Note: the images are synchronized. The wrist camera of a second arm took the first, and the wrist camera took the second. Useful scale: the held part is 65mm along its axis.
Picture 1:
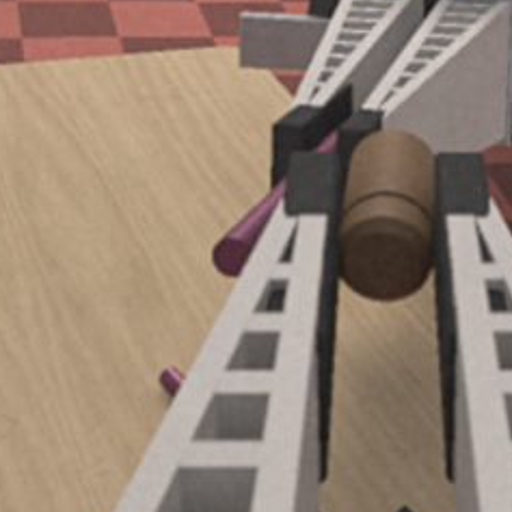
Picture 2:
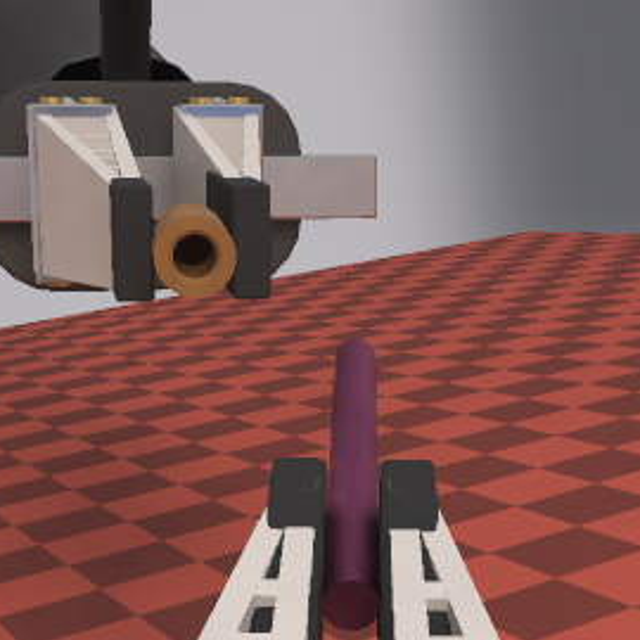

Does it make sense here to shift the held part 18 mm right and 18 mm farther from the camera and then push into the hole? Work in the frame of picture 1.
No. That move goes the wrong way. Swing the held part's back end 10.8° left and 9.2° closer to the camera, pivoting on its leading end. Shift the held part 18 mm right and 18 mm closer to the camera. Then guide it straight in.
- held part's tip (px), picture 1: [231, 257]
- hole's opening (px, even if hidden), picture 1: [393, 168]
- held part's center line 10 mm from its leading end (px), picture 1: [253, 234]
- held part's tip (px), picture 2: [355, 358]
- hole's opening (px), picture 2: [195, 257]
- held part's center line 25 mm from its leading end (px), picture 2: [354, 434]
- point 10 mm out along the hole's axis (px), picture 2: [197, 265]
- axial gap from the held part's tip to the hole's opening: 1 mm
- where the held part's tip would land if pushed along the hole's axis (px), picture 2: [354, 357]
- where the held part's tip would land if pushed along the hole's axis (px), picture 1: [230, 260]
